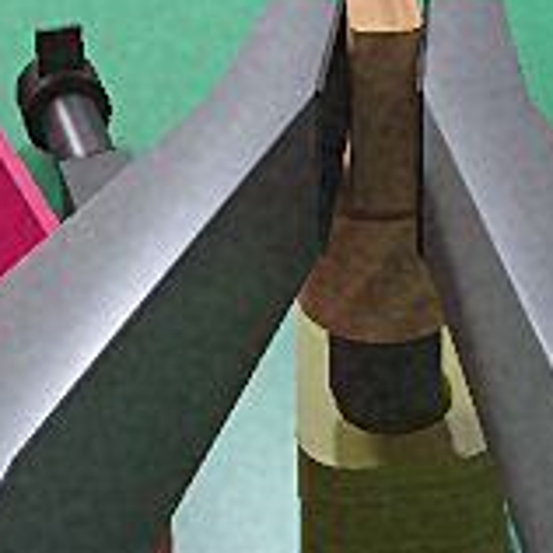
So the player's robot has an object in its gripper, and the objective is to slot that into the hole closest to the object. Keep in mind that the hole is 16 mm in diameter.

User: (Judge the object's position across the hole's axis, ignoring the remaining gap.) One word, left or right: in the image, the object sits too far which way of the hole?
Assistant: left

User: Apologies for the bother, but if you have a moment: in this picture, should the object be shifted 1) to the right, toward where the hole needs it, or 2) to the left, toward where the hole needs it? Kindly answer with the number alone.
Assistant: 1

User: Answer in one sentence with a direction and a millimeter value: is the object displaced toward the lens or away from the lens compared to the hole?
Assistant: It is displaced 3.1 mm toward the lens.

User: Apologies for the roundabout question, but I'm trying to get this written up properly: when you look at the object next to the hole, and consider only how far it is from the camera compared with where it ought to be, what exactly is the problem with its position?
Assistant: It's too close to the camera

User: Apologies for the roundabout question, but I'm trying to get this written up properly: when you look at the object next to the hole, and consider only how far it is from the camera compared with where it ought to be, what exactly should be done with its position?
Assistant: Move it farther from the camera
